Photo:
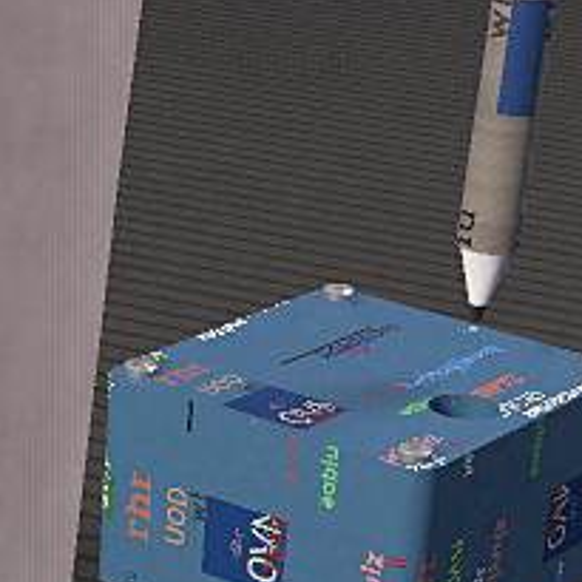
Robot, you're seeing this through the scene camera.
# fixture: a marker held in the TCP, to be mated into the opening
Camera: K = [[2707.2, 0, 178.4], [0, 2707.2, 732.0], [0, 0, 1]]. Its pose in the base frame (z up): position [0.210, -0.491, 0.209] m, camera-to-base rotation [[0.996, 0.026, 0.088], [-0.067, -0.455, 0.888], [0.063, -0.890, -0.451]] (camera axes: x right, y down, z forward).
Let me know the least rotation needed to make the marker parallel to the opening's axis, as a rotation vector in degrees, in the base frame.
[2, -2, 0]
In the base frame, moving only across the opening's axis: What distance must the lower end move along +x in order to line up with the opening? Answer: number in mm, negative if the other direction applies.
-4
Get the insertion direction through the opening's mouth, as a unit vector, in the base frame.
[0.00, 0.00, -1.00]
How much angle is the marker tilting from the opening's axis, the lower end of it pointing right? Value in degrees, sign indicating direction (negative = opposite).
-2
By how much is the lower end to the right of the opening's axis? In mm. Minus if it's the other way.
0
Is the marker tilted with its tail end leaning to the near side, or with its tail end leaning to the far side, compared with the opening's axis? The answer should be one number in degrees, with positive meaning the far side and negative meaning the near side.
2
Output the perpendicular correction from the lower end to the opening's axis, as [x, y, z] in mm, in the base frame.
[-3.5, -16.5, 0.0]
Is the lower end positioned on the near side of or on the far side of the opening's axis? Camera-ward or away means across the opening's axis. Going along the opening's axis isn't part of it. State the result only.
far side
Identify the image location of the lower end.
(475,321)
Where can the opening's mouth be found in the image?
(464,407)
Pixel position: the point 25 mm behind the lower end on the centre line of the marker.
(495,189)
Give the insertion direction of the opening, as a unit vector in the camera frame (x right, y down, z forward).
[-0.06, 0.89, 0.45]
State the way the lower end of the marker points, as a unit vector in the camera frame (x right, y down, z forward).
[-0.10, 0.90, 0.42]
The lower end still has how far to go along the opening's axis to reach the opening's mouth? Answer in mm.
11 mm
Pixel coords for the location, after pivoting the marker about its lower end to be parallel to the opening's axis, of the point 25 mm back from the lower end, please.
(491,190)
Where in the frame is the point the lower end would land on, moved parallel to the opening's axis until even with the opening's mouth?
(469,377)
